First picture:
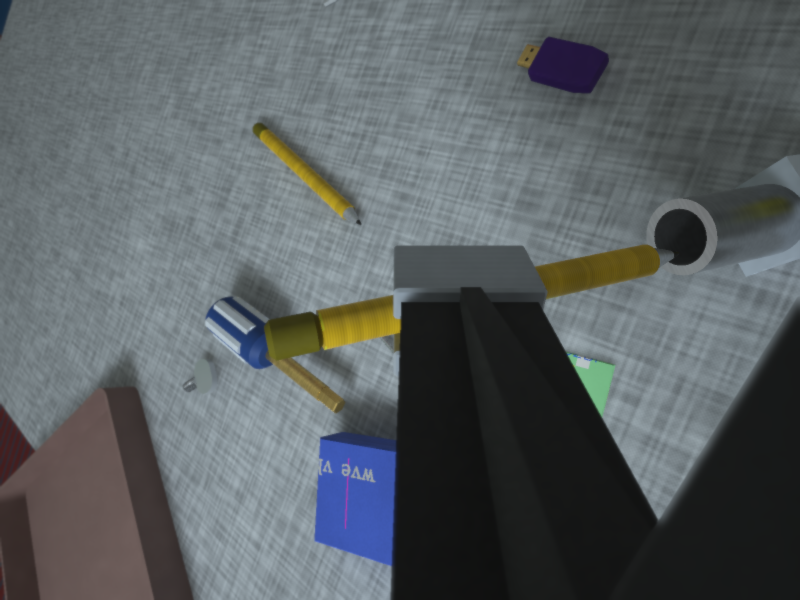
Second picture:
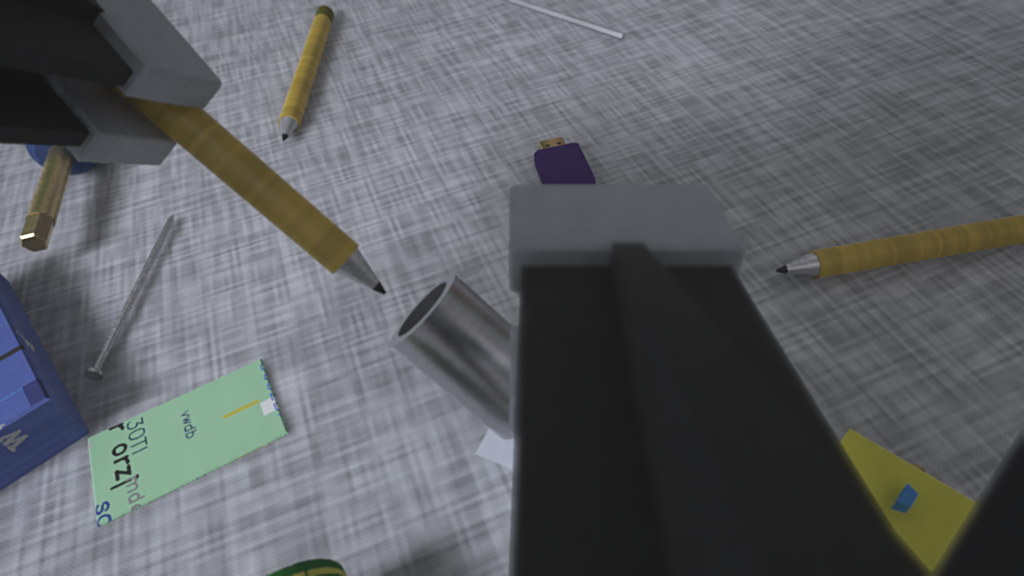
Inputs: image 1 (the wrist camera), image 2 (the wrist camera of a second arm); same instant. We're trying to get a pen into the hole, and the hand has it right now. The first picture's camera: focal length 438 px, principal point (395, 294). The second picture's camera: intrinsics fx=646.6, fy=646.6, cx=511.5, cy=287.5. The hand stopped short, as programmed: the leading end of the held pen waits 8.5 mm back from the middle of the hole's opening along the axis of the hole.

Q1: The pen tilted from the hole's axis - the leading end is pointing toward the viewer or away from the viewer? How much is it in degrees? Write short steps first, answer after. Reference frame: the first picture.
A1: Leading end at (677, 253)
50 mm back along its center line: (491, 293)
If it were straight, that would be at (491, 293)
The difference has a component of 0.0 px toward the viewer
At about 2.4 px/mm, that's 0.0 / 2.4 = 0.0 mm
Its tail end leans asin(0.0 / 50) = 0° that way
So: 0°

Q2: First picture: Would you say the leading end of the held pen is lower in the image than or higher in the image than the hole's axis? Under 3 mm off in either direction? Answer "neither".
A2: Lower

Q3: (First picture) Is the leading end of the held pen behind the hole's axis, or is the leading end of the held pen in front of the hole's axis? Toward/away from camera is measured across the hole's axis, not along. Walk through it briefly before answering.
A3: The first picture: leading end at (677, 253), hole at (678, 237)
The second picture: leading end at (385, 293), hole at (422, 308)
Let g be the gap along the axis, d the offset away from the first picture's camera, and s the offset downward in the first picture
s ≈ 3.8 mm
In the first picture it looks 0.9 mm out along the axis: 0.65 g + 0.76 d - 0.02 s = 0.9
In the second picture it looks 7.2 mm out along the axis: 0.98 g + 0.17 d - 0.04 s = 7.2
Solving: g = 8.5 mm, d = -6.0 mm
So: In front
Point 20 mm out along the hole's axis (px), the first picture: (616, 250)
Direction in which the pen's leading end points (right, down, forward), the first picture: [0.94, -0.19, 0.28]
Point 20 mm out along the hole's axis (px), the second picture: (345, 242)
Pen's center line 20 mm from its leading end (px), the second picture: (301, 221)
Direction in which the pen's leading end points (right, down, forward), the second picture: [0.71, 0.66, 0.26]
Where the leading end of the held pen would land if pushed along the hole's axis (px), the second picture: (418, 322)
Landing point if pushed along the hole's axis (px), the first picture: (704, 247)

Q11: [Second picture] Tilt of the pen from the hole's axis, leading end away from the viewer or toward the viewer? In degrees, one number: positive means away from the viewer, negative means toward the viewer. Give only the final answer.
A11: 0
